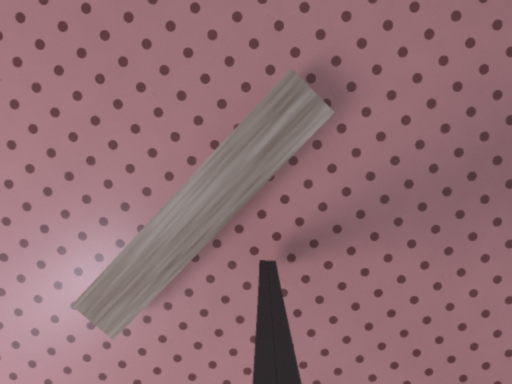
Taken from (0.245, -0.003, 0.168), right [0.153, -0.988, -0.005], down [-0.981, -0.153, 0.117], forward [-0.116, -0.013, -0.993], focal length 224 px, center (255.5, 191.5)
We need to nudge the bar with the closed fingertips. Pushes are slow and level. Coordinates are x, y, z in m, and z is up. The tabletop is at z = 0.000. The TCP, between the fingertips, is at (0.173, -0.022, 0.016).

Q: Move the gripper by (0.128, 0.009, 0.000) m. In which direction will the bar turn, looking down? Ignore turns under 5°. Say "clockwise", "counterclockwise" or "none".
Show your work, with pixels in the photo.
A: The push goes from (267, 269) to (284, 82).
In the photo, it goes mostly up.
The center of mass is at (200, 210).
The push's line passes right of the center of mass.
Pushing up, right of the center of mass, turns it counterclockwise.
Answer: counterclockwise

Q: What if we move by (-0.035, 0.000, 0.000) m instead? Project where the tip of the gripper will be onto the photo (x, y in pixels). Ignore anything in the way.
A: (259, 314)
